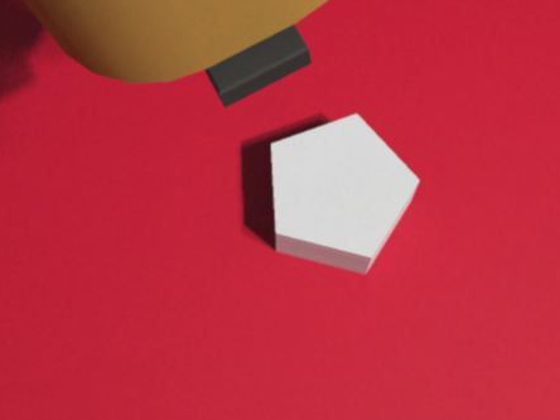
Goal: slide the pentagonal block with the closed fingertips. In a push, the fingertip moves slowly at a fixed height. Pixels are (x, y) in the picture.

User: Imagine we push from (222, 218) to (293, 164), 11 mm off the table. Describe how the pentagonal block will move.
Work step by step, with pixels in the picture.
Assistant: In the picture, it goes mostly right.
The center of mass is at (336, 194).
The push's line passes above the center of mass.
Pushing right, above the center of mass, turns it clockwise.
Answer: It slides, and turns clockwise by about 20° (seen from above).
